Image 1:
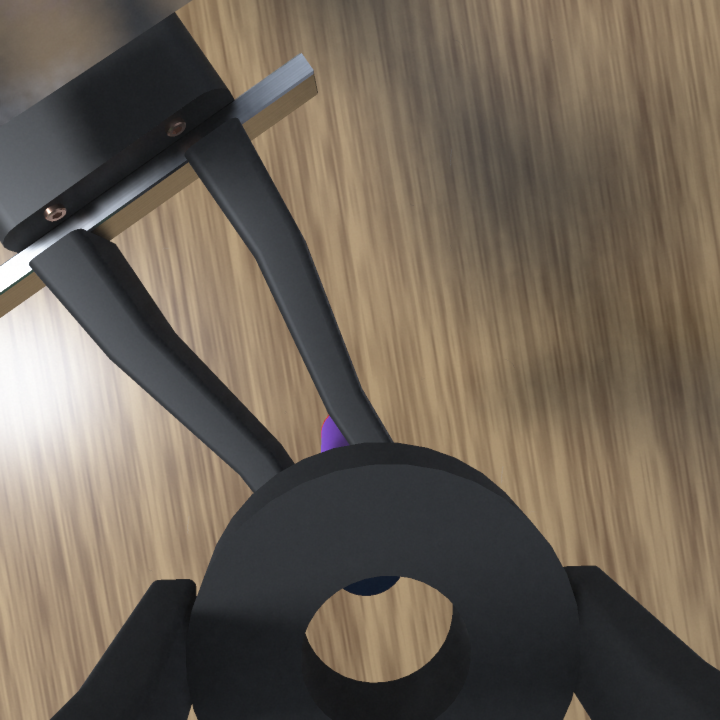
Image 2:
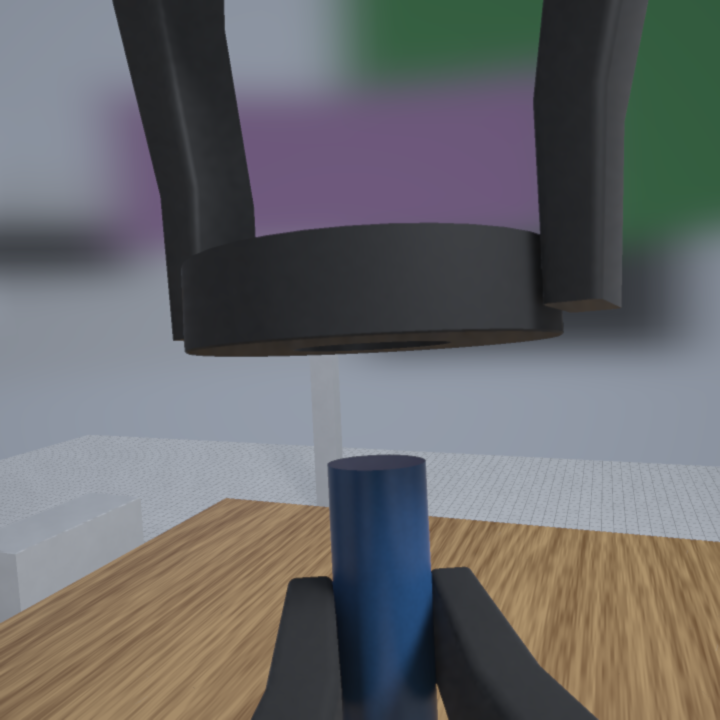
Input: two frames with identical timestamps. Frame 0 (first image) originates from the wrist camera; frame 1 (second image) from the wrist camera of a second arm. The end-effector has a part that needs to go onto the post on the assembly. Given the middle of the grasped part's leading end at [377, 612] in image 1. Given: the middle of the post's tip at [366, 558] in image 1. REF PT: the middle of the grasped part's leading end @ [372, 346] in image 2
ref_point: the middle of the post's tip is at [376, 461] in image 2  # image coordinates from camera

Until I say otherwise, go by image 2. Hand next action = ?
It's lined up and straight, so push it straight on.
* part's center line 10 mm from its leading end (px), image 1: [384, 644]
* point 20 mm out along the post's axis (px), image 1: [374, 606]
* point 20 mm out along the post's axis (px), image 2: [370, 340]
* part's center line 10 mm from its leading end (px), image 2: [369, 287]
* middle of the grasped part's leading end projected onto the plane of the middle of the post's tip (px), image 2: [377, 460]
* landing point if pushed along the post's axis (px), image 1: [370, 565]
